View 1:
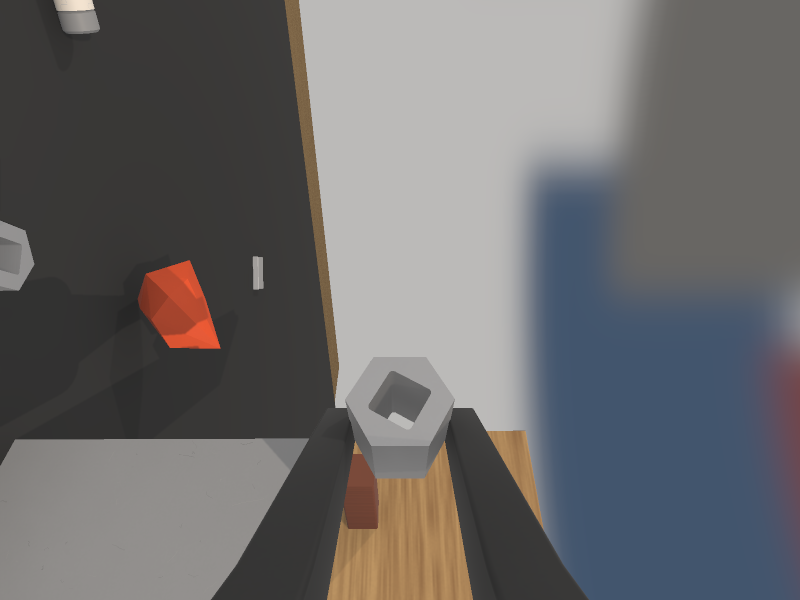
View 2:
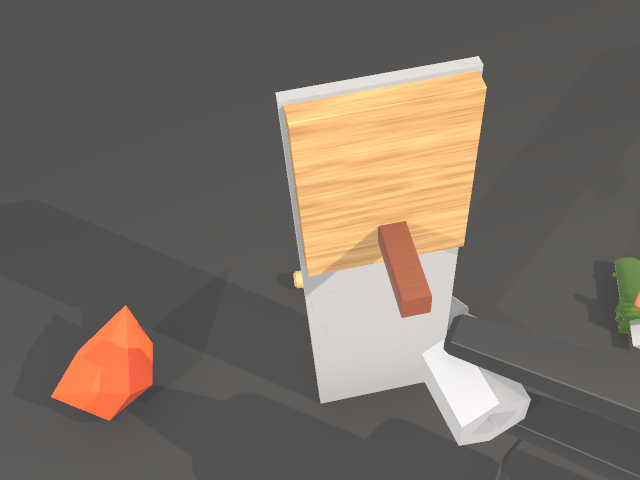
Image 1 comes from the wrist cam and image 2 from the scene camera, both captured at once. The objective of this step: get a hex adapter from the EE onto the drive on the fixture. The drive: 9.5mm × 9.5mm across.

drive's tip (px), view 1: (357, 469)
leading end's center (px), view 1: (399, 437)
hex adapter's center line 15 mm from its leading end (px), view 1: (399, 414)
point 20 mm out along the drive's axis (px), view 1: (352, 432)
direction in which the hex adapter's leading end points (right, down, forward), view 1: [0.00, 0.56, 0.83]
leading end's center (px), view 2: (452, 350)
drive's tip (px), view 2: (416, 307)
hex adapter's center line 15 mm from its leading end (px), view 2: (479, 396)
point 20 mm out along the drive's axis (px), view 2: (435, 363)
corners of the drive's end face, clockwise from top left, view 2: (401, 301), (432, 295), (430, 312), (401, 318)
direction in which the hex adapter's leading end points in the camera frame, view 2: [-0.36, -0.72, 0.60]
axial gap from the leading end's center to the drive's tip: 23.3 mm
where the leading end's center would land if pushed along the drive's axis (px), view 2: (428, 282)
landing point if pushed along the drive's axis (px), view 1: (400, 481)
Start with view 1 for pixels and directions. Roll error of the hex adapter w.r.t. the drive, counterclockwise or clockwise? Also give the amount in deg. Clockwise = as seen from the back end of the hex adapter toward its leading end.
29.7° clockwise
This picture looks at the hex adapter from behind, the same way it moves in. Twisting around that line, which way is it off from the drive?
Clockwise.
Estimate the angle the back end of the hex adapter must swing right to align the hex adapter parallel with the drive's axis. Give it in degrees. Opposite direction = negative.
0.6
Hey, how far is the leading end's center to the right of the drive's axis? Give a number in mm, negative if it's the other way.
11.6
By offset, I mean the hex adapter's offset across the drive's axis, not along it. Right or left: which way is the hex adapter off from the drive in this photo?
It's off to the right.
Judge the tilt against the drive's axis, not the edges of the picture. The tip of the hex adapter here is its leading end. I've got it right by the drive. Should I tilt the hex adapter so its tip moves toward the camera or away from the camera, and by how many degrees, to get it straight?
Tip toward the camera, 10.2°
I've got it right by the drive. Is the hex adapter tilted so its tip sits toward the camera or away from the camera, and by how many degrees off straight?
Tip away from the camera, 10.2°
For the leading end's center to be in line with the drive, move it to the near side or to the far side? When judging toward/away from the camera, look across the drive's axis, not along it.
far side
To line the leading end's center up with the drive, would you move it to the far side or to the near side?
far side
